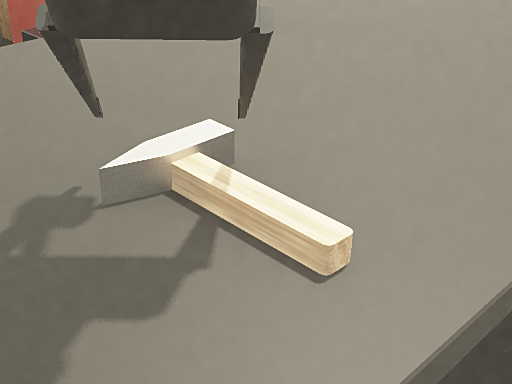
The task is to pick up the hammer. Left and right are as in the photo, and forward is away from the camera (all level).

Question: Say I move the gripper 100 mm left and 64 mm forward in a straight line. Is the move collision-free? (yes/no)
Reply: yes
